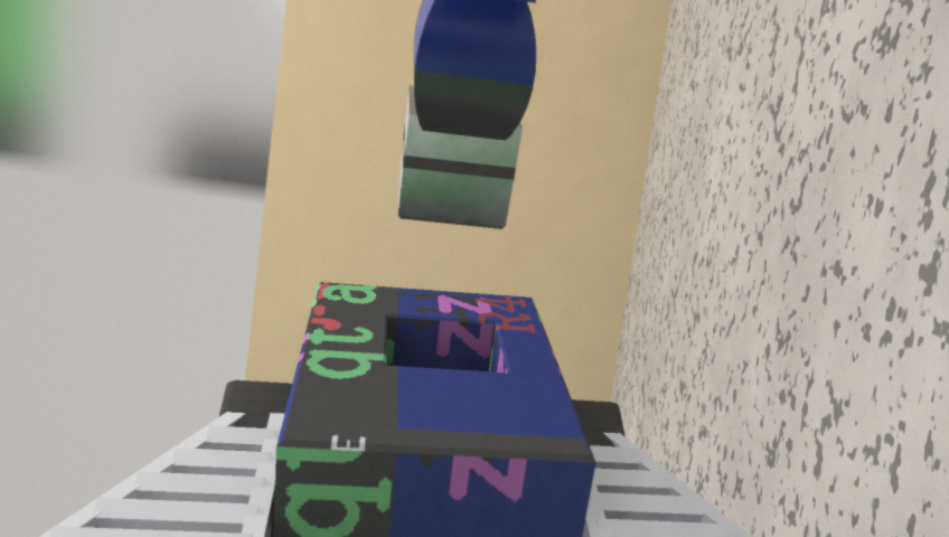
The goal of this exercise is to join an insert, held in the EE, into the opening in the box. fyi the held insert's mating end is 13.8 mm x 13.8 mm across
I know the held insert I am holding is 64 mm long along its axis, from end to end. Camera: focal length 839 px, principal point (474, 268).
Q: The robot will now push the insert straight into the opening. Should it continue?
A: No. Tilt the insert's rear end 6 degrees away from the camera, pivoting on its leading end. Move the insert 1 mm right and 4 mm toward the camera. Then push it straight in.
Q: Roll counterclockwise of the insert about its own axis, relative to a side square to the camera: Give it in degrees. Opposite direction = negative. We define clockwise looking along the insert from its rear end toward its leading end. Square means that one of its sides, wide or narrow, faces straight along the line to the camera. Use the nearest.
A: 5
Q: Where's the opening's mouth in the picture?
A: (444, 341)
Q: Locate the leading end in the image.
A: (449, 204)
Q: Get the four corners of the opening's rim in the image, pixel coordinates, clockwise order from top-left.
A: (387, 314), (495, 322), (508, 371), (386, 364)
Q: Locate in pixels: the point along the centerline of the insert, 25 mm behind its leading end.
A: (475, 14)
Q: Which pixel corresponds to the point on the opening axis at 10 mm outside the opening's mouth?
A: (451, 273)
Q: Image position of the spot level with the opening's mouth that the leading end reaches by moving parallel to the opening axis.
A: (436, 327)
